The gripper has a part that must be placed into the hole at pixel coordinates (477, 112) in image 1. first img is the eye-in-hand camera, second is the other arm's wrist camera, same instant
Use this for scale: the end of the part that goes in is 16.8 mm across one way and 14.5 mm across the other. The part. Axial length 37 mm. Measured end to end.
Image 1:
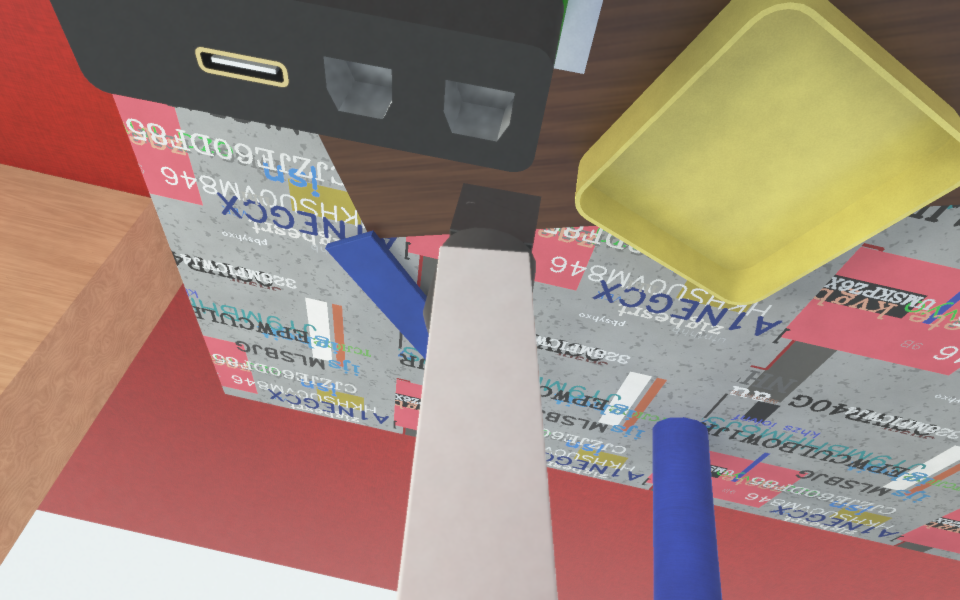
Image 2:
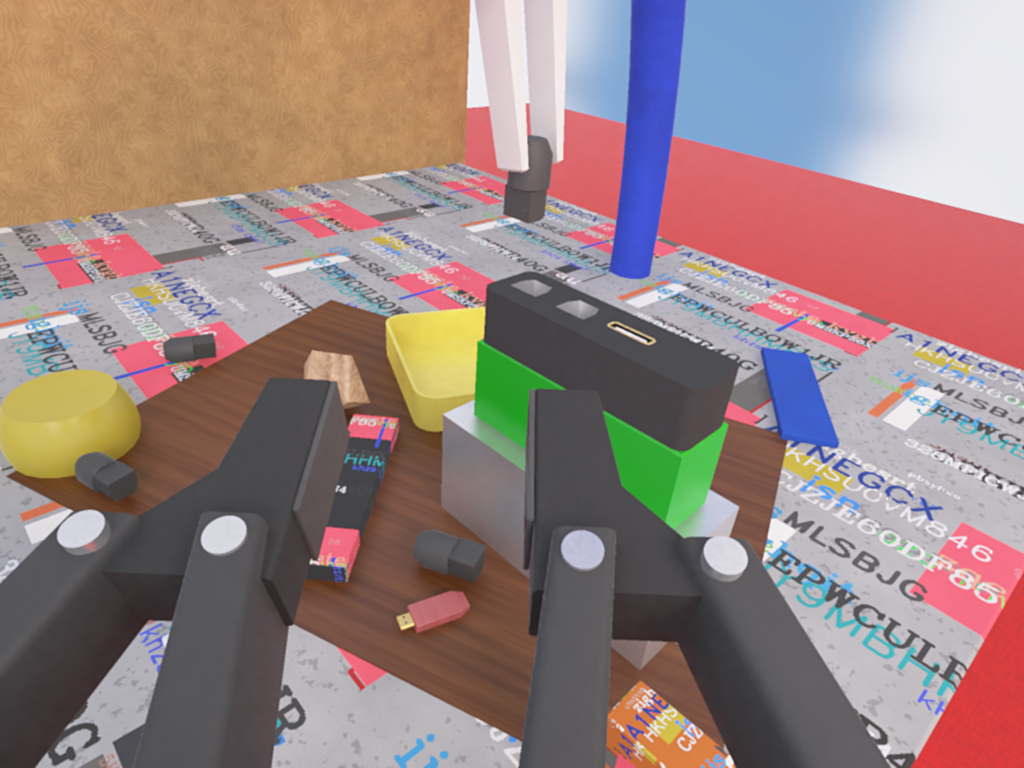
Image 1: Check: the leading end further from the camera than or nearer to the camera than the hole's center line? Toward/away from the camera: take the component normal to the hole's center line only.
further
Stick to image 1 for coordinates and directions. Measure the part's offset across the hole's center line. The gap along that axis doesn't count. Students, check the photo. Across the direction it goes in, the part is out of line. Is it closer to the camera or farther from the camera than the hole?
Farther
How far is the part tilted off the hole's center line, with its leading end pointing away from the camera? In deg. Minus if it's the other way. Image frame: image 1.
0
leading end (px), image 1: (499, 214)
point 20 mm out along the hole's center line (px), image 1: (462, 161)
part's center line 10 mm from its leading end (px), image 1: (491, 246)
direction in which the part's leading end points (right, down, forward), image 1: [0.17, -0.76, 0.63]
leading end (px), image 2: (525, 216)
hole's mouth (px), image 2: (533, 287)
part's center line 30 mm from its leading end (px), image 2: (531, 153)
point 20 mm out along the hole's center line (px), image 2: (536, 249)
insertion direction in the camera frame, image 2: [-0.07, 0.85, 0.53]
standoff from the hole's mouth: 32.8 mm
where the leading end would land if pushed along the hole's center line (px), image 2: (520, 279)
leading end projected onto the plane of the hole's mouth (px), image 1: (518, 128)
